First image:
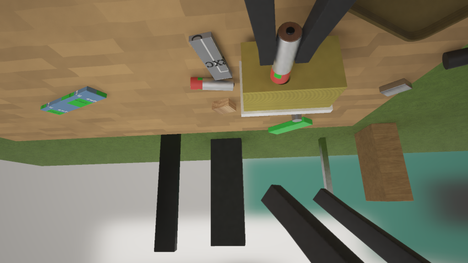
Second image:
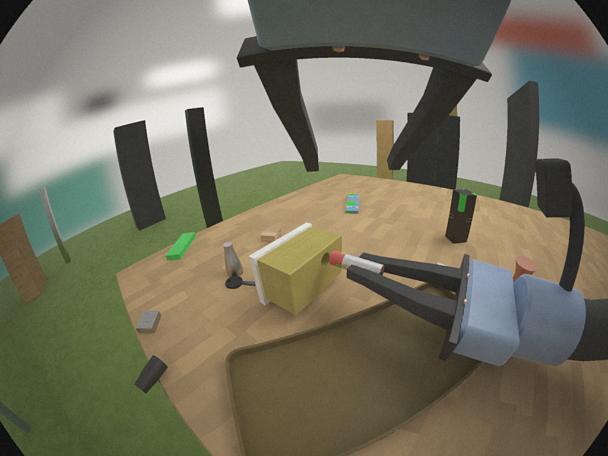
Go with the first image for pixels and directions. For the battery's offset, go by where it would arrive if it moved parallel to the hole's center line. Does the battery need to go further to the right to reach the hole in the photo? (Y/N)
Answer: Y
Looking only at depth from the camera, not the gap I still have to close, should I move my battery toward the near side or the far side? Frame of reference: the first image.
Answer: Toward the far side.
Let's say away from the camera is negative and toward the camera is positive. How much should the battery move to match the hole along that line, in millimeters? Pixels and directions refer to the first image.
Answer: -4.0 mm
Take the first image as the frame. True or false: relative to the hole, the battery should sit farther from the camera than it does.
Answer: True
